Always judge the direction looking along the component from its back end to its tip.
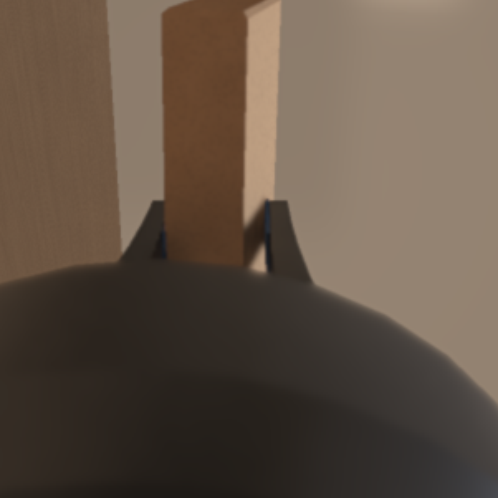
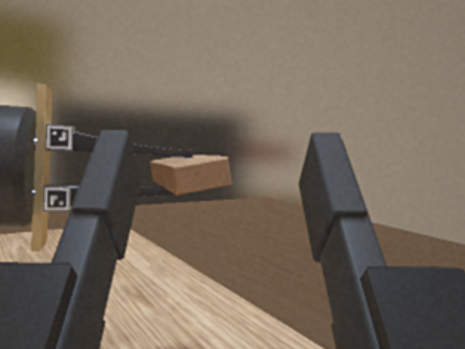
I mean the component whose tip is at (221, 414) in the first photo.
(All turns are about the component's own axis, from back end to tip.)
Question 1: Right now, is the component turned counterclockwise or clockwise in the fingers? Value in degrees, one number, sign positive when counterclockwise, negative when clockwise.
-12
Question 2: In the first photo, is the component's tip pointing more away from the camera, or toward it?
Away
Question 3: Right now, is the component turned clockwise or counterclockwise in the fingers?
Clockwise
